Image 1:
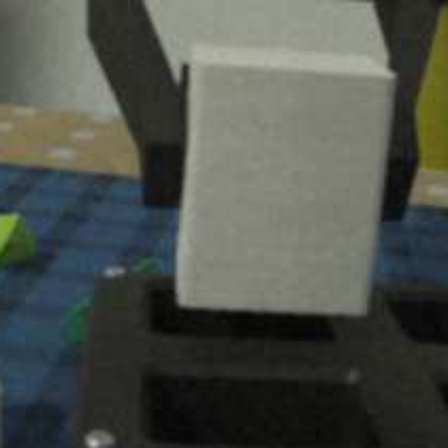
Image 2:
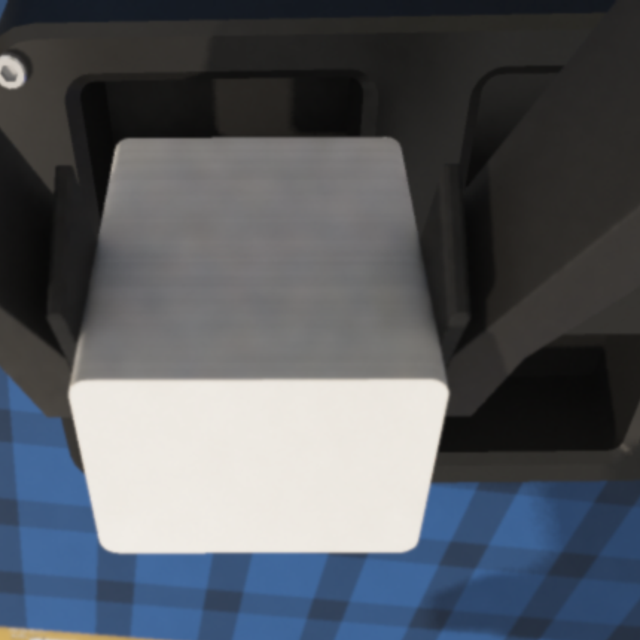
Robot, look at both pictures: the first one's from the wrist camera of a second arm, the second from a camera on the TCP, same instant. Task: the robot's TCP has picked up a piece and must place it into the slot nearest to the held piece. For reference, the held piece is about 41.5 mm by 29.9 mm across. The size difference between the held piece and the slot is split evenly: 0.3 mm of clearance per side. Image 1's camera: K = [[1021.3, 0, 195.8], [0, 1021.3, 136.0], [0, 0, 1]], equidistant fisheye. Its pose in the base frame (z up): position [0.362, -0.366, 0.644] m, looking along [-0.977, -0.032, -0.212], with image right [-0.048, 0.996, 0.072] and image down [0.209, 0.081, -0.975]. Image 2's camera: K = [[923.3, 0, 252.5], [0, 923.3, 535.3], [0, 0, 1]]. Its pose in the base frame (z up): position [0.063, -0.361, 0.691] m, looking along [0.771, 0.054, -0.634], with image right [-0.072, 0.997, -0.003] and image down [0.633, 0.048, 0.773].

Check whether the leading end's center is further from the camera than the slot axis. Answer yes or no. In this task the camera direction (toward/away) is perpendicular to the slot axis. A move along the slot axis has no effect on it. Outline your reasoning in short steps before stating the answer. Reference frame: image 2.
Image 2: leading end at (258, 230), slot at (224, 183)
Image 1: leading end at (268, 286), slot at (241, 309)
Let g be the gap along the axis, d the offset away from image 2's camera, and s the offset to the right in image 2
s ≈ 5.4 mm
In image 2 it looks 6.6 mm out along the axis: 0.5 g + 0.87 d - 0.03 s = 6.6
In image 1 it looks 5.8 mm out along the axis: 0.93 g - 0.37 d + 0.03 s = 5.8
Solving: g = 7.5 mm, d = 3.5 mm
=> Yes
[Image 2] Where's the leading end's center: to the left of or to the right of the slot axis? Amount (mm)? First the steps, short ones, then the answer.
Leading end at (258, 230), slot at (224, 183)
Gap along the axis ≈ 7.5 mm
Pushed straight in, it lands at (258, 204)
Its miss has a component of 33.7 px to the right
Scale that way ≈ 6.28 px/mm
Offset = 33.7 / 6.28 = 5.4 mm
=> 5.4 mm right
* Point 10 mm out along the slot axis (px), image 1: (244, 269)
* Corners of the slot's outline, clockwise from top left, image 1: (150, 281), (319, 290), (341, 339), (150, 330)
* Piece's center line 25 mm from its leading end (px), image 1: (278, 180)
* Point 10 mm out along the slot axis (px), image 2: (223, 218)
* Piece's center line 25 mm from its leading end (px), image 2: (258, 332)
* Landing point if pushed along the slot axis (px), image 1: (265, 316)
